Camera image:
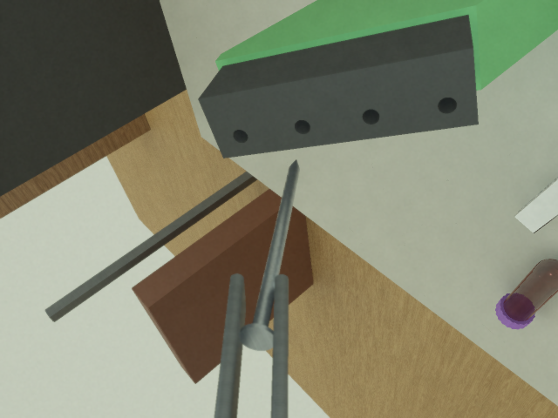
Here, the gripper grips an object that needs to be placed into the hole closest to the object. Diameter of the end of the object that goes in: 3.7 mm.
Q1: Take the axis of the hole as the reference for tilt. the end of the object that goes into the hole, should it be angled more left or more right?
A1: right
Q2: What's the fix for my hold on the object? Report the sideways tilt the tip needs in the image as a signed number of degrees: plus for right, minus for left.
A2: 4°
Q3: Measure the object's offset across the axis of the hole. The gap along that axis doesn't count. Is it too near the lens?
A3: No
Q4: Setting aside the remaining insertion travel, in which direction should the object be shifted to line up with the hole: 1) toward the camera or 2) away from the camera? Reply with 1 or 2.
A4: 1
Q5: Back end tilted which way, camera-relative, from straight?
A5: Toward the camera.
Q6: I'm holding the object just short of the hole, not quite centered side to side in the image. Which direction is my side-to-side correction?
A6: Leftward.
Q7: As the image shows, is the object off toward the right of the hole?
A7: Yes
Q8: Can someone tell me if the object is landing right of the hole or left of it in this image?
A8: It's landing right of it.
